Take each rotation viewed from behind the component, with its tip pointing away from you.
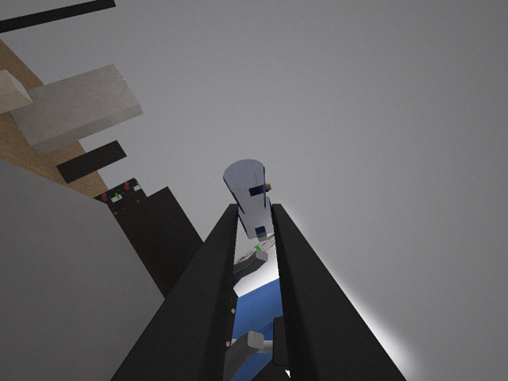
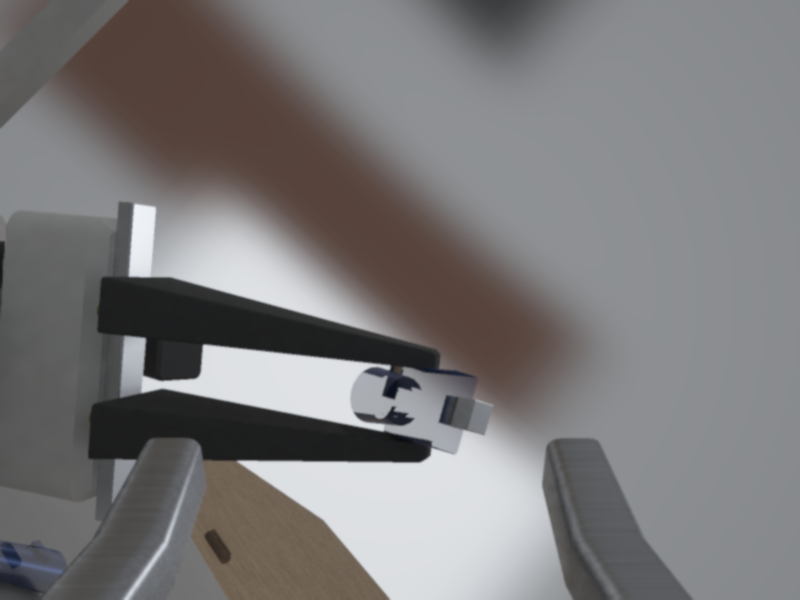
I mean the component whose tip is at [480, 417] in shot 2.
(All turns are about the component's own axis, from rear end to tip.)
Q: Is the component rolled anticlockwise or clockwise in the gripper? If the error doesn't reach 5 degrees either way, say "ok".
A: Anticlockwise
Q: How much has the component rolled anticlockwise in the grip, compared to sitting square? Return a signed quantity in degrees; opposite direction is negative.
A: +14.3
